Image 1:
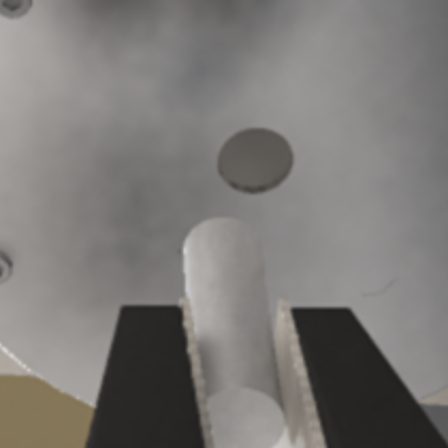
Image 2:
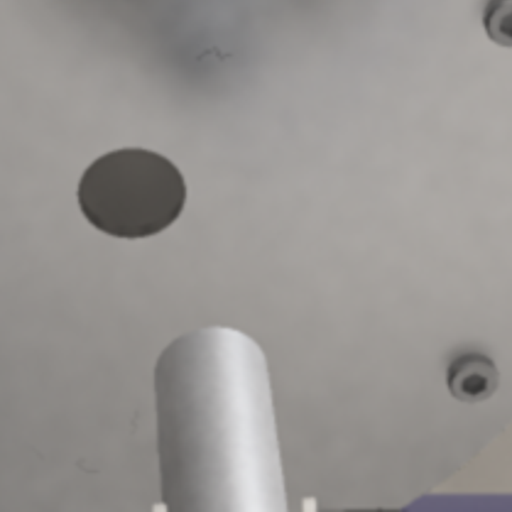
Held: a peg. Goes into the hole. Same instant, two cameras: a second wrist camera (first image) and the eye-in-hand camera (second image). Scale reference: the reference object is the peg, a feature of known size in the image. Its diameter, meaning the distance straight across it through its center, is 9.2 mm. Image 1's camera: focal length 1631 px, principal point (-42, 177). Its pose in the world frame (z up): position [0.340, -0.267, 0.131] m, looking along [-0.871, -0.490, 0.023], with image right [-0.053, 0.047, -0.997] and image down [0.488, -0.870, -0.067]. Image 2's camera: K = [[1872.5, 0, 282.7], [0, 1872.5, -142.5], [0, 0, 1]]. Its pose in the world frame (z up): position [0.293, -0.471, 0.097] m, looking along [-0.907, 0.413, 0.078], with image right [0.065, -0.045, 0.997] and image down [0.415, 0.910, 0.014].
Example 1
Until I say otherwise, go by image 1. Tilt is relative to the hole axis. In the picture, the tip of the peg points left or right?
right
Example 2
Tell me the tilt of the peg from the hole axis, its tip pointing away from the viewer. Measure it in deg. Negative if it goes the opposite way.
0.6
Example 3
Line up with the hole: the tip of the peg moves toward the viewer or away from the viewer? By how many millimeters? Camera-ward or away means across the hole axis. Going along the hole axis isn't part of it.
Away, 2.5 mm
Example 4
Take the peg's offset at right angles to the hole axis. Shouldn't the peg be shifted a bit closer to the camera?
No
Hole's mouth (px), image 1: (255, 161)
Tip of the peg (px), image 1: (222, 250)
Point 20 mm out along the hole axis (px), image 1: (272, 239)
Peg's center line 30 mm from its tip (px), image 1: (236, 400)
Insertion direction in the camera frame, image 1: [0.05, -0.49, 0.87]
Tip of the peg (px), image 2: (210, 372)
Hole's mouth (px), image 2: (131, 193)
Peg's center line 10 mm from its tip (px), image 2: (219, 459)
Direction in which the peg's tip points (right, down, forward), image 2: [-0.10, -0.42, 0.90]
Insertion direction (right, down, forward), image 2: [-0.06, -0.42, 0.91]
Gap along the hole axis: 24.4 mm
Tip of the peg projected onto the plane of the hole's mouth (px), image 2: (202, 199)
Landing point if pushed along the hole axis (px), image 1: (206, 153)
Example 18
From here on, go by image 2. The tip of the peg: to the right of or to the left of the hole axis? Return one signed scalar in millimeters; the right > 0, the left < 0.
6.6
